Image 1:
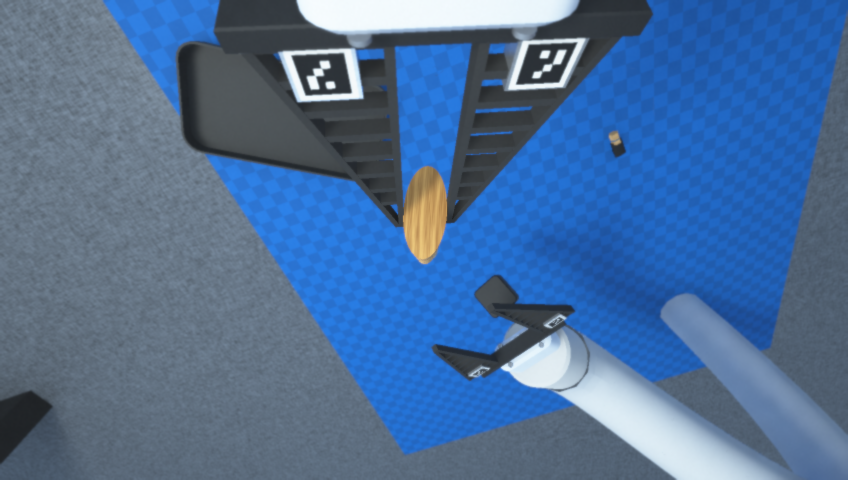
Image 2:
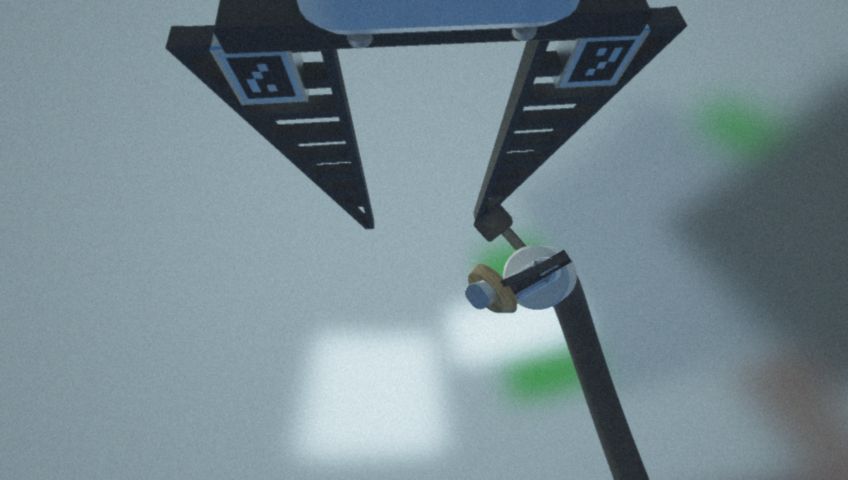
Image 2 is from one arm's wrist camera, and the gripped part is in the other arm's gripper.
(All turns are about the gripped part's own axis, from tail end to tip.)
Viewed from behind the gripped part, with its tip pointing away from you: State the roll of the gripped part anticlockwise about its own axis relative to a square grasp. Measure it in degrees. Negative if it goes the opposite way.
-9
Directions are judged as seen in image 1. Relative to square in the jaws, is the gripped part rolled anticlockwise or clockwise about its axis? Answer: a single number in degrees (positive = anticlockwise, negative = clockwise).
-9
